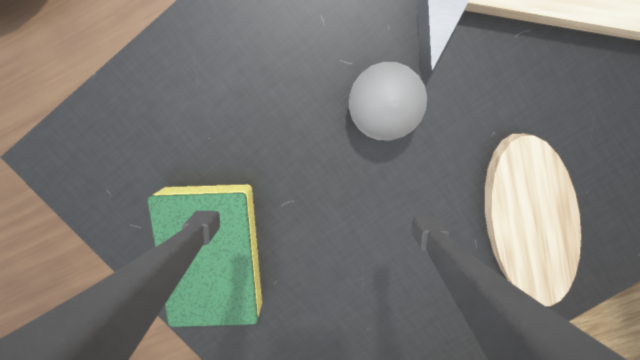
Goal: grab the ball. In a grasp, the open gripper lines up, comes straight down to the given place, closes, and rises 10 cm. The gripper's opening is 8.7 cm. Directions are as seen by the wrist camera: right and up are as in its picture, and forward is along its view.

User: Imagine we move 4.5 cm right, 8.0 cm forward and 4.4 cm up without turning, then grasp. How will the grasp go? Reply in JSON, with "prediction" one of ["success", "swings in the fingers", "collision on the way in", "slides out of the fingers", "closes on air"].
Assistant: {"prediction": "slides out of the fingers"}
